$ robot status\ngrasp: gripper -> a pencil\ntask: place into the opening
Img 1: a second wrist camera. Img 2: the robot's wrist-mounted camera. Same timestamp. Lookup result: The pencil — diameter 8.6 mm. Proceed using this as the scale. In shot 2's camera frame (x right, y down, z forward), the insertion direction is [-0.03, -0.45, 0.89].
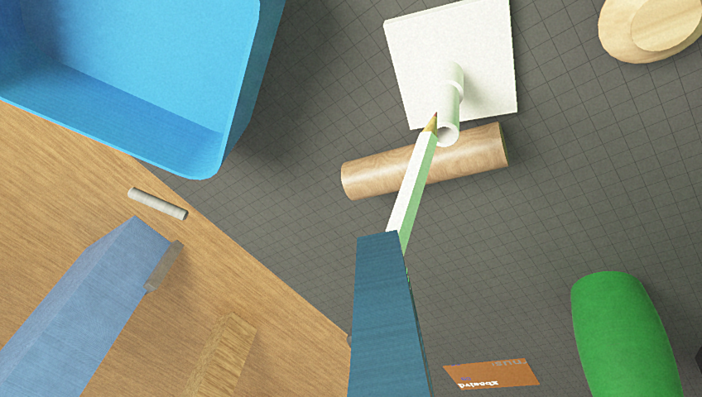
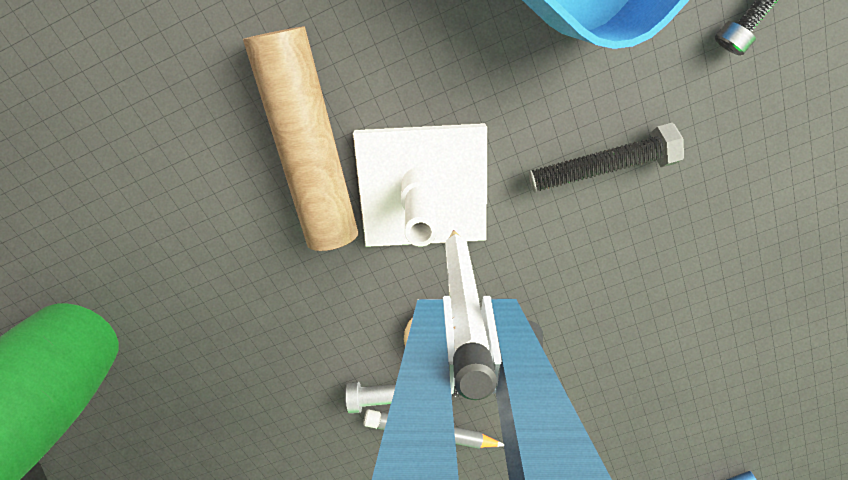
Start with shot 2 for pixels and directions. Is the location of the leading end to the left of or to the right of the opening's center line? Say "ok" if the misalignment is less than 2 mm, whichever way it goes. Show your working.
Leading end at (453, 230), opening at (420, 232)
Gap along the axis ≈ 1.9 mm
Pushed straight in, it lands at (453, 228)
Its miss has a component of 32.7 px right
Scale that way ≈ 2.46 px/mm
Offset = 32.7 / 2.46 = 13.3 mm
Final answer: Right

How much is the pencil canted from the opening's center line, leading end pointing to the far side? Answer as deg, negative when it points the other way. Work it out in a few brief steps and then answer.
Leading end at (453, 230)
50 mm back along its center line: (460, 276)
If it were straight, that would be at (465, 297)
The difference has a component of 20.3 px to the near side
At about 2.72 px/mm, that's 20.3 / 2.72 = 7.5 mm
Its tail end leans asin(7.5 / 50) = 9° that way, so its leading end points to the far side
Final answer: 9
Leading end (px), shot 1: (436, 112)
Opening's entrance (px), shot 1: (444, 135)
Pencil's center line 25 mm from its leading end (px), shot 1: (424, 148)
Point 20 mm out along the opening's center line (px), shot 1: (442, 162)
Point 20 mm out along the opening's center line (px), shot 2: (421, 255)
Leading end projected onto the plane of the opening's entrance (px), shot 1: (436, 110)
